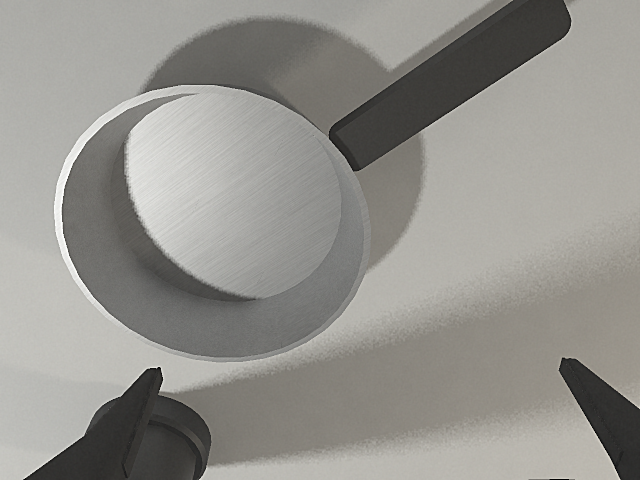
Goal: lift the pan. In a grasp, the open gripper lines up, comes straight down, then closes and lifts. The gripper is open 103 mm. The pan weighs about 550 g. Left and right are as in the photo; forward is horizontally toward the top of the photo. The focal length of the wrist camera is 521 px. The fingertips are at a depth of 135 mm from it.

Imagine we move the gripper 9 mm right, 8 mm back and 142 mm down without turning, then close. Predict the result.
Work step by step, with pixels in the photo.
Open fingertips: (253, 185) and (457, 180)
Their height above the table: 30 mm
Way in: clear.
The fingers overlap it by 16 mm from their tips.
Width at the pads: 9 mm
Once gripped, the pads press on it about 25° from head-on.
Weight: about 550 g
Center of mass: (234, 209), 67 mm horizontally from the middle of where it's gripped
That's more twist than the pads can resist.
Answer: It swings in the fingers, since they grip too far from its center of mass.

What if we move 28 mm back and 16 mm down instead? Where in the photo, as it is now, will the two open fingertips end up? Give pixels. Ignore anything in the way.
(187, 405) and (519, 397)

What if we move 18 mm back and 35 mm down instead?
(196, 341) and (504, 334)

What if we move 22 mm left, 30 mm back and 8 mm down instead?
(108, 431) and (452, 423)

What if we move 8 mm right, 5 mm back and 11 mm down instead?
(203, 358) and (570, 349)

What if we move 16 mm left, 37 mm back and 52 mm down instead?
(168, 348) and (439, 342)
